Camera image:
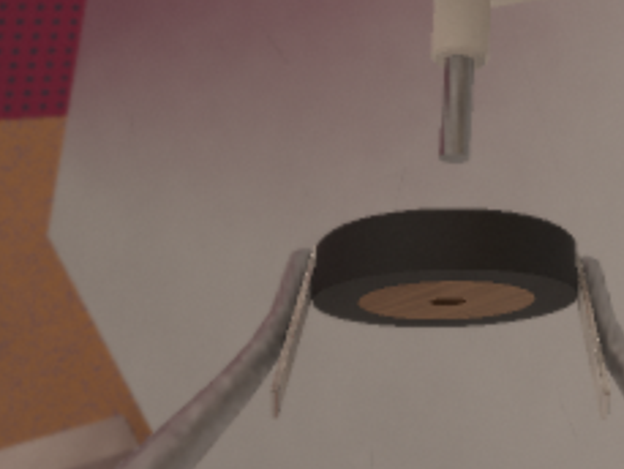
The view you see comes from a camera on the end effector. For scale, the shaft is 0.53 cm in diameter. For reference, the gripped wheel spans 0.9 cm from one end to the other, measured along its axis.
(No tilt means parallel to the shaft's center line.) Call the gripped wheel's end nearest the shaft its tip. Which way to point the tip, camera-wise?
Toward the camera.
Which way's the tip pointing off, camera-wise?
Away from the camera.
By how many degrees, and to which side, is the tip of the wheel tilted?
2° to the left
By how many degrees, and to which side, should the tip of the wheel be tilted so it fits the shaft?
2° to the right
